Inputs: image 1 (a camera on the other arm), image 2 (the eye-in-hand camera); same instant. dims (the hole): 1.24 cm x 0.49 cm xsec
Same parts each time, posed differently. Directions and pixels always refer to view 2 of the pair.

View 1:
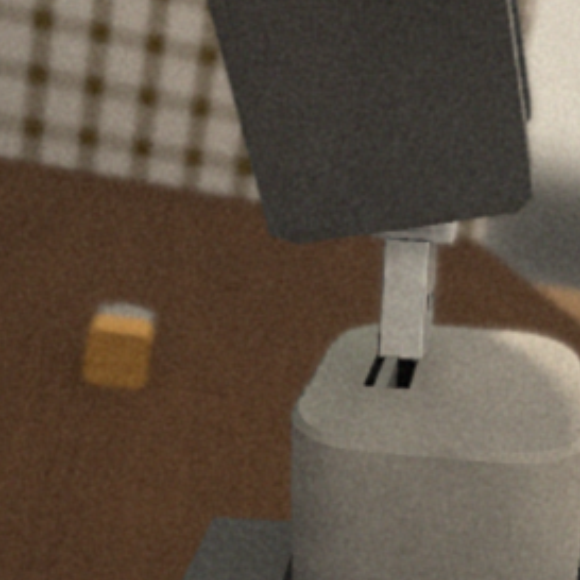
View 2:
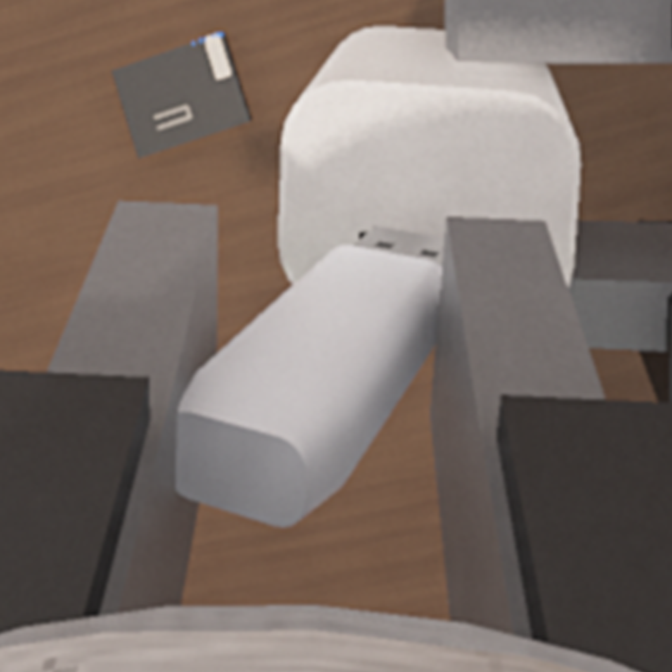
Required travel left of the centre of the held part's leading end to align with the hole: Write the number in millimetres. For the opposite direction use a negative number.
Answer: 1.4
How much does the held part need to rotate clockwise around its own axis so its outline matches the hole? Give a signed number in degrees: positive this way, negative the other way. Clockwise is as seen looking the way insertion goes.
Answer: 0
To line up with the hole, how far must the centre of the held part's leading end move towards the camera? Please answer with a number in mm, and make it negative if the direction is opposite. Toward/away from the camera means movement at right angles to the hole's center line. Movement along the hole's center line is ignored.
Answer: -1.5
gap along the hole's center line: 2.2 mm

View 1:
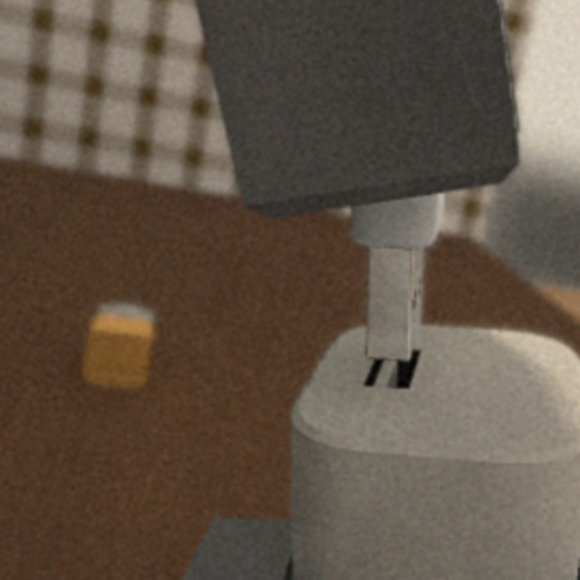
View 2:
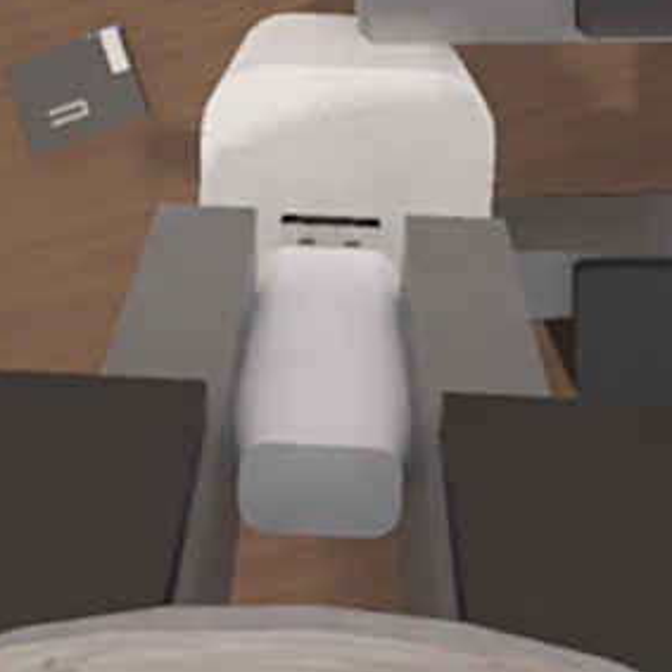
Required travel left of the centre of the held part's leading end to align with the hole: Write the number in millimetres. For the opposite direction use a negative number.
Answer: 0.0
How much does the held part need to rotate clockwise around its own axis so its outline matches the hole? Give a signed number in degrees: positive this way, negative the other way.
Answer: 0
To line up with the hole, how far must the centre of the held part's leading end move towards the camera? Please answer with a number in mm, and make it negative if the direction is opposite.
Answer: 0.0
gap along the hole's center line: 2.9 mm
